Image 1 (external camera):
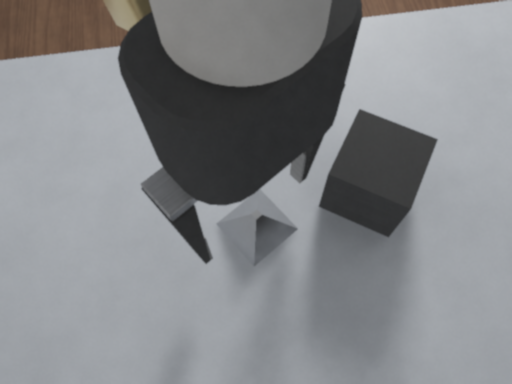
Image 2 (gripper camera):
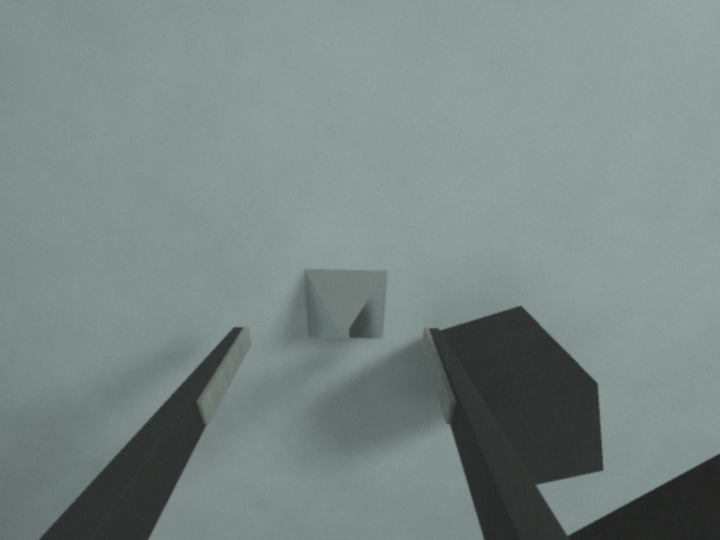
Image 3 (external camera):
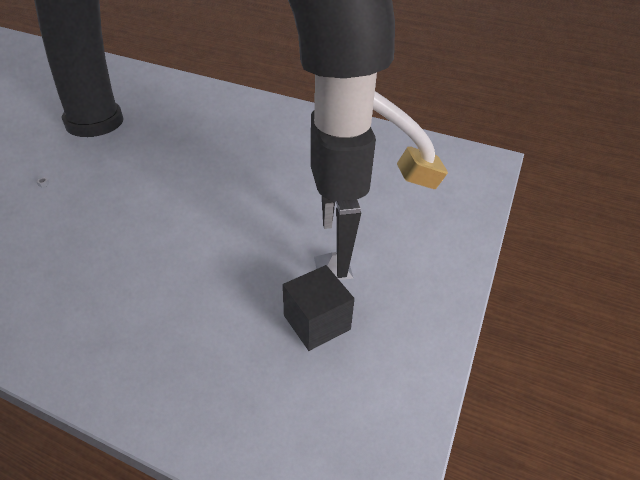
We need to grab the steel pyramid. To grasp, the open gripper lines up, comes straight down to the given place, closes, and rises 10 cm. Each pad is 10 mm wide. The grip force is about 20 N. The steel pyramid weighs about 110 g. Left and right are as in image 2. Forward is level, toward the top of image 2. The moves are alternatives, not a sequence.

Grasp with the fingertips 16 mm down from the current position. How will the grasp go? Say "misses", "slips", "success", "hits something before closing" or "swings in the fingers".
slips

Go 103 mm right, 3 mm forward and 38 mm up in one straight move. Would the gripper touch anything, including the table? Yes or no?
Yes

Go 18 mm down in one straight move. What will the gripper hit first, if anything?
Nothing

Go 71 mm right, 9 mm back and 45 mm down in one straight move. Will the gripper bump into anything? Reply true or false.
true

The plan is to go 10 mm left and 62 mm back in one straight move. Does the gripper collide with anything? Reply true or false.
false

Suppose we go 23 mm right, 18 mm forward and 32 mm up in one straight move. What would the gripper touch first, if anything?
Nothing
